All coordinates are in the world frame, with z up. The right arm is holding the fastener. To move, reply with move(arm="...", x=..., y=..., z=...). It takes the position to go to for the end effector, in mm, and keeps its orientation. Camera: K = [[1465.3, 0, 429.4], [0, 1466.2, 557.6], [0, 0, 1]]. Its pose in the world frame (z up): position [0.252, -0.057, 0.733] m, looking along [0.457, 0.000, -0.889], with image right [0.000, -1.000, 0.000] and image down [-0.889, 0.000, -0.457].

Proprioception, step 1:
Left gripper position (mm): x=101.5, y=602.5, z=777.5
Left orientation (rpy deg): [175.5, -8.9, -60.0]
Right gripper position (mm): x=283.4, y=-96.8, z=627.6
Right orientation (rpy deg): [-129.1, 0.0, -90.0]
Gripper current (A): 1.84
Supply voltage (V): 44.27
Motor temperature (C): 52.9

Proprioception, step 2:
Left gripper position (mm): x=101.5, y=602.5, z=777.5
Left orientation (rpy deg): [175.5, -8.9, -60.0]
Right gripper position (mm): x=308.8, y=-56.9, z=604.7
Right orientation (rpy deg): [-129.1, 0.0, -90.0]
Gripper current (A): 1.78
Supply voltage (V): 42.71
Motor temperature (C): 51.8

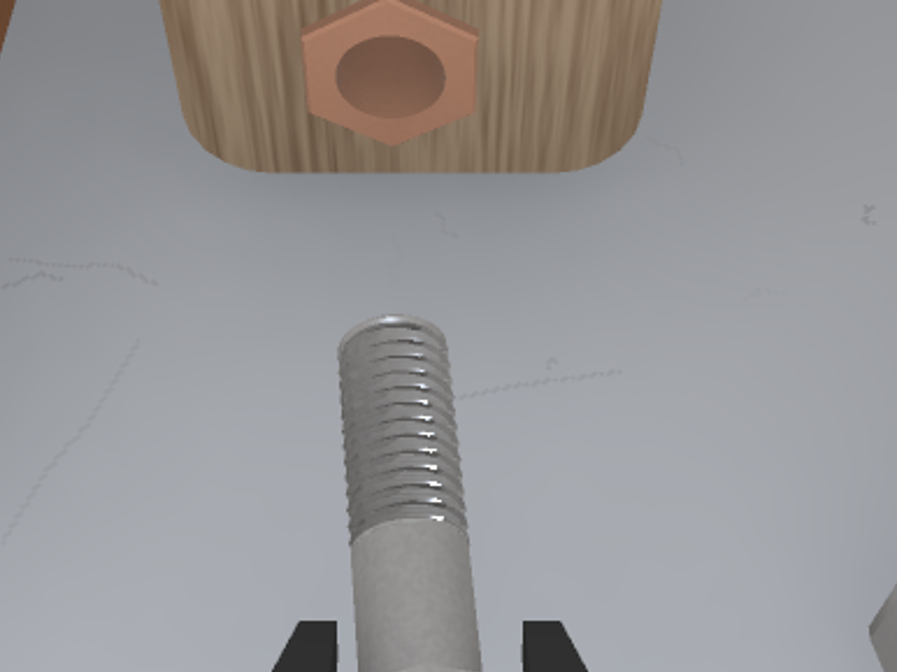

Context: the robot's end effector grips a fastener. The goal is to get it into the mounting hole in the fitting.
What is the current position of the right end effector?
x=308.8, y=-56.9, z=604.7
